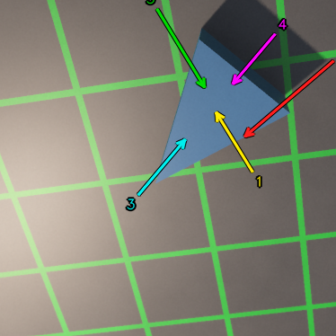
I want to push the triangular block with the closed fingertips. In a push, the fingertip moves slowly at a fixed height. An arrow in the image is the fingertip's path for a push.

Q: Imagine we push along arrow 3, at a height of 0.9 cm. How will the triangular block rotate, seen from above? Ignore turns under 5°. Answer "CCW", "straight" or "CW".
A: straight
